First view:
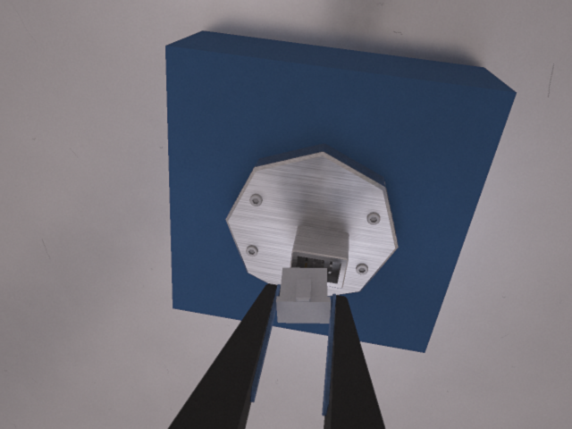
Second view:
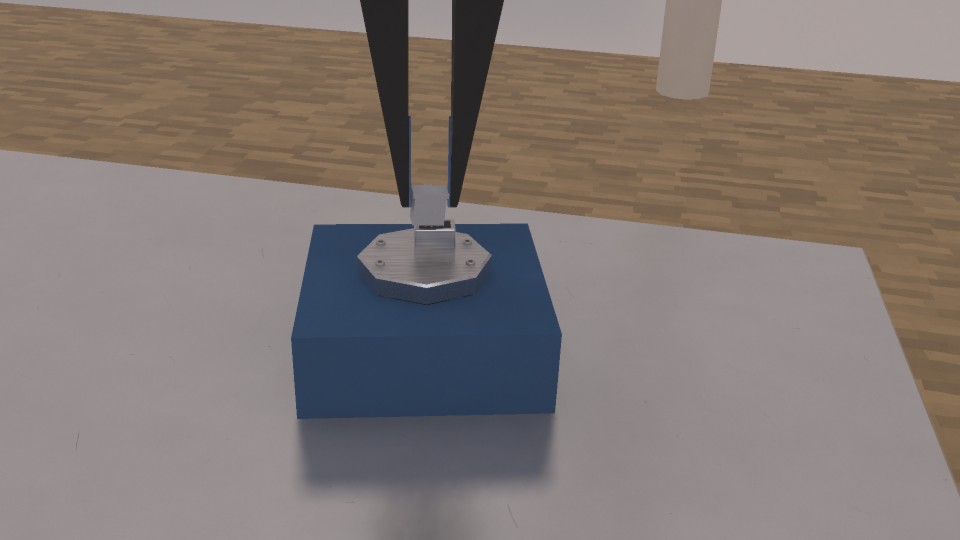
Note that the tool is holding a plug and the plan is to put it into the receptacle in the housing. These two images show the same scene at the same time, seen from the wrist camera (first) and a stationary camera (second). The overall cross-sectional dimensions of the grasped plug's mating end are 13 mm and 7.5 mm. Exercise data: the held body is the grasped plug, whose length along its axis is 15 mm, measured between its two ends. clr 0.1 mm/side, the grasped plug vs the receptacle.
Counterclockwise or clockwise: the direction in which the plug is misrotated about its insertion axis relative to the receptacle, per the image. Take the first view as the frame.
counterclockwise

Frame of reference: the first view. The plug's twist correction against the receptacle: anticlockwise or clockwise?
The twist correction is clockwise.

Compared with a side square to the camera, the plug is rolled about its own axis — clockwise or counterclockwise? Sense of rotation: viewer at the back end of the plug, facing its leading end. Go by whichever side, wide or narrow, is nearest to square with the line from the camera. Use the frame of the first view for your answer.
Counterclockwise

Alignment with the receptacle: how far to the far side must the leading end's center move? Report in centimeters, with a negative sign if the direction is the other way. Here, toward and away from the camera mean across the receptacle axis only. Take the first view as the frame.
-0.17

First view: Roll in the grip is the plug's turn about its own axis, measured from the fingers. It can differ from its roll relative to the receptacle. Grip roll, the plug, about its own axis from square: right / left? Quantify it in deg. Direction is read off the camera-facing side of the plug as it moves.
Left, 8 deg

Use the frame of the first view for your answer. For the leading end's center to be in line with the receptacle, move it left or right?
Right

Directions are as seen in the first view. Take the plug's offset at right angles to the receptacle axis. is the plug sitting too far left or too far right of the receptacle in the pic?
too far left
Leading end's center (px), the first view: [304, 276]
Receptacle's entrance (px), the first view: [317, 270]
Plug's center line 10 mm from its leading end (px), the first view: [304, 300]
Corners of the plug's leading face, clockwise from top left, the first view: [282, 267], [326, 267], [326, 286], [283, 286]
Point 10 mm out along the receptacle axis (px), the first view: [314, 290]
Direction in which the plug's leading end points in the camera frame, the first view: [0.06, -0.55, 0.83]
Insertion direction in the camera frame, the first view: [0.14, -0.47, 0.87]
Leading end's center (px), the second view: [426, 221]
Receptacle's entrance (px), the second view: [434, 224]
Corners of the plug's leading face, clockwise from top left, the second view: [409, 217], [440, 217], [443, 226], [412, 225]
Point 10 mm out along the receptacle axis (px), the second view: [434, 202]
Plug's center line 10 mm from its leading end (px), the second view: [428, 199]
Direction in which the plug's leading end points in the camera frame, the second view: [-0.12, 0.85, 0.51]
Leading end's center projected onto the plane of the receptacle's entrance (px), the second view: [426, 226]
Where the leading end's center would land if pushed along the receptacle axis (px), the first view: [305, 272]

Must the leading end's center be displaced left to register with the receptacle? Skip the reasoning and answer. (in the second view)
No

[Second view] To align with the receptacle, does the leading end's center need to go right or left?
Right
